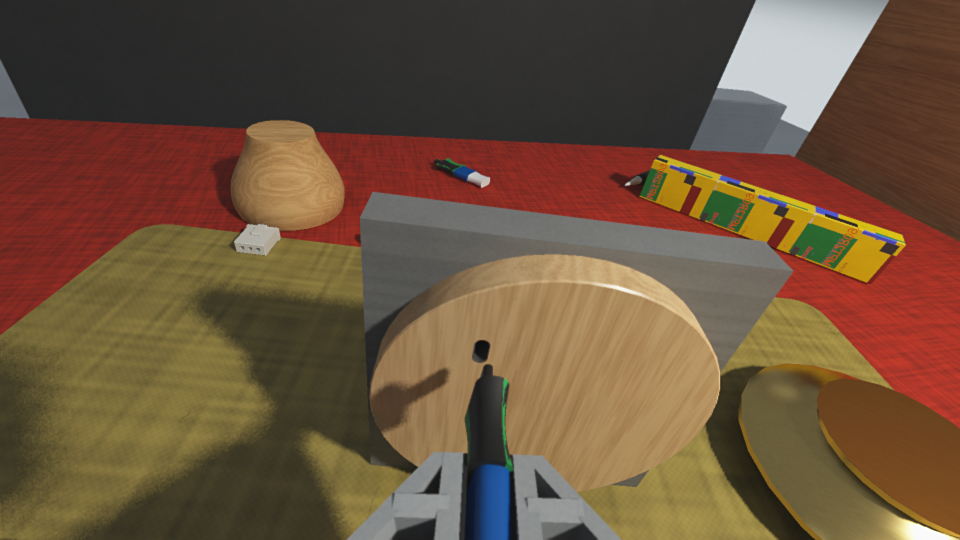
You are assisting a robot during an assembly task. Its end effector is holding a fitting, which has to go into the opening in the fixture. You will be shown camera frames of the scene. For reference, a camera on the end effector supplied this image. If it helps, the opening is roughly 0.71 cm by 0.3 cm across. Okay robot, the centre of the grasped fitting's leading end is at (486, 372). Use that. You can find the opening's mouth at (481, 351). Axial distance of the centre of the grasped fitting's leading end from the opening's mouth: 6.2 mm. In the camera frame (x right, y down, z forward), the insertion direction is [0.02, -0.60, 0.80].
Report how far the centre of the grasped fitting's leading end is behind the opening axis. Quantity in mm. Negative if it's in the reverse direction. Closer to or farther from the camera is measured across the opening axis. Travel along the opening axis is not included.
0

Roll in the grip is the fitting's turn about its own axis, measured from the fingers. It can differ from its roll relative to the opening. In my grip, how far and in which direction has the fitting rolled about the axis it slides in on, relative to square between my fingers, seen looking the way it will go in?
9° clockwise

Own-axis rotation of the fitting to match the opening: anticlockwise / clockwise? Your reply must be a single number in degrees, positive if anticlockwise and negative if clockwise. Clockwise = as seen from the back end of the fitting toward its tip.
4

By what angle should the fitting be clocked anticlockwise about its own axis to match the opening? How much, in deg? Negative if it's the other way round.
4

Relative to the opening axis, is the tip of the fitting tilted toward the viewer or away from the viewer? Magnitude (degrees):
0°

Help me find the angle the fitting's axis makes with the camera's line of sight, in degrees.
51°

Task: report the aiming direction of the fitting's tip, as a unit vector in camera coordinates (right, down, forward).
[0.02, -0.60, 0.80]

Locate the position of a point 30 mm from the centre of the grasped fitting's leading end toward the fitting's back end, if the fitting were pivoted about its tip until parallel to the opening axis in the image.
(485, 519)

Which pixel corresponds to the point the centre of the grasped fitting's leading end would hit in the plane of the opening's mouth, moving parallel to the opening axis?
(486, 351)
